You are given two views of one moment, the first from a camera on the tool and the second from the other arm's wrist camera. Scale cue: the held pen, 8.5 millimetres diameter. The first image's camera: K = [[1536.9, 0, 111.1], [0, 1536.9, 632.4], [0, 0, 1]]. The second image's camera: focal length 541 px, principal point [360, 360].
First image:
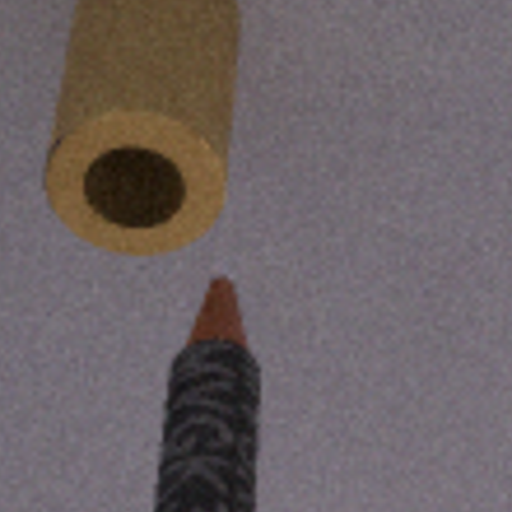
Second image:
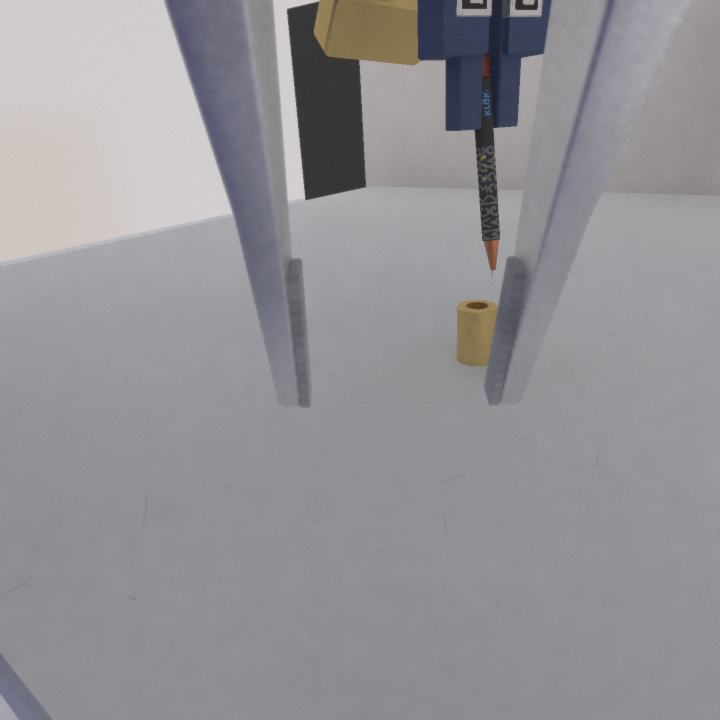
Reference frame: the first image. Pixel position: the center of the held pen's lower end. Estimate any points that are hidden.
[223, 261]
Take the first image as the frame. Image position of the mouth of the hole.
[134, 188]
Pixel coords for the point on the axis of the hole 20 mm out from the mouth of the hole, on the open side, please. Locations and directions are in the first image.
[115, 323]
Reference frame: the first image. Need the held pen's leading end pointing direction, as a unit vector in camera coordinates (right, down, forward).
[0.09, -0.72, 0.69]
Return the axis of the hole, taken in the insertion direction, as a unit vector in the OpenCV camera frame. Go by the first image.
[0.10, -0.83, 0.55]
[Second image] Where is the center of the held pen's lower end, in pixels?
[493, 279]
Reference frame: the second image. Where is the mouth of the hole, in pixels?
[477, 305]
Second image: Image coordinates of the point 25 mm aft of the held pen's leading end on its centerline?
[490, 228]
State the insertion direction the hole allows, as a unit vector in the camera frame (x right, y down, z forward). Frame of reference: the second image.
[0.06, 0.91, 0.41]
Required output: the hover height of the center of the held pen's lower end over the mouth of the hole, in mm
11.1
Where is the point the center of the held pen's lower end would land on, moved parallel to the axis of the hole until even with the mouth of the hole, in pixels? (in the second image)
[492, 301]
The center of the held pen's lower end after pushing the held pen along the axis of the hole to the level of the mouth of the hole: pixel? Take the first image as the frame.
[230, 188]
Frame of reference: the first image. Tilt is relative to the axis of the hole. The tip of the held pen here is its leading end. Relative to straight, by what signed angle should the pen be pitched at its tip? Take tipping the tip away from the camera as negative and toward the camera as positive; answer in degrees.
+10.2°
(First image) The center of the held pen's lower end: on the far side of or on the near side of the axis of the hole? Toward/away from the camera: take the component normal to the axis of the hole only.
Near side
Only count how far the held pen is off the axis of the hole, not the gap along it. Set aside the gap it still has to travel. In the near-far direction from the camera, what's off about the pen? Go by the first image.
It's too near the camera.
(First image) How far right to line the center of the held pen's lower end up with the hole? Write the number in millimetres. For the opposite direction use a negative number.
-10.1
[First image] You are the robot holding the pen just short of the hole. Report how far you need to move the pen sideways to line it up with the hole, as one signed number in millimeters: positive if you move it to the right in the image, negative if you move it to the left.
-10.1 mm
